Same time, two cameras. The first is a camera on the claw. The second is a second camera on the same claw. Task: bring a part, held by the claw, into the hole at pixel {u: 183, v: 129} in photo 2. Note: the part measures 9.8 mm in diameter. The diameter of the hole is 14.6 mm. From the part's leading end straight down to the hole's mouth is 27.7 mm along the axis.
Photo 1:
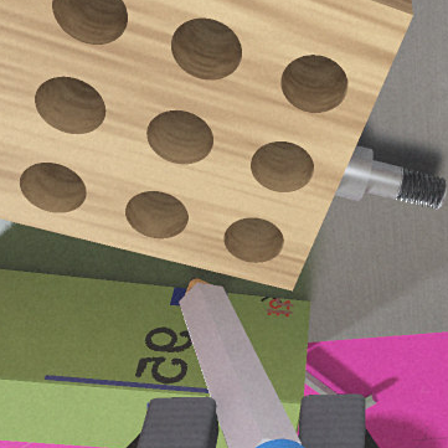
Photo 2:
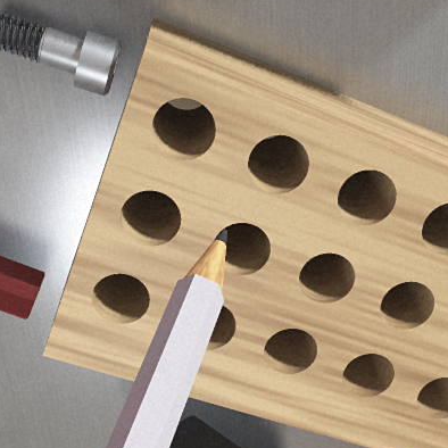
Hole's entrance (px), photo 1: [254, 240]
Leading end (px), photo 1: [193, 279]
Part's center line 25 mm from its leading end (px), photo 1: [211, 321]
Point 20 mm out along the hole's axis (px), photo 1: [244, 297]
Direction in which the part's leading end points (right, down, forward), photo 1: [-0.39, -0.19, 0.90]
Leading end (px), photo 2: [225, 230]
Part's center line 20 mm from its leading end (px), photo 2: [195, 305]
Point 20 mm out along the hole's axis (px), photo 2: [182, 158]
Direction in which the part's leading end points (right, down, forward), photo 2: [0.25, -0.75, 0.61]
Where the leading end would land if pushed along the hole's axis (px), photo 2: [221, 183]
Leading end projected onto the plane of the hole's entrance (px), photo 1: [212, 199]
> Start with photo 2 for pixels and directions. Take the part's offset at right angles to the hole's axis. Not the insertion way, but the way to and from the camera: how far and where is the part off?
13.2 mm too far from the camera
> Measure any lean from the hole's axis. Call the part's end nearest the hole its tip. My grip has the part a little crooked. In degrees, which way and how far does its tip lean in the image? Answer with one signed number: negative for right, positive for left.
-18°
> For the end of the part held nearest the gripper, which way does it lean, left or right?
left
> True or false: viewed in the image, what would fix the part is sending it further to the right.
False
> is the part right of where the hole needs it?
yes
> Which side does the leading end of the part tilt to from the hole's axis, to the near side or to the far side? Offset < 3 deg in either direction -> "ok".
Near side
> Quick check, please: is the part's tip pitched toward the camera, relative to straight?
Yes
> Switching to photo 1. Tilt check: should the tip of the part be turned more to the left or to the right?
right
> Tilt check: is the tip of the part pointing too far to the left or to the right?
left
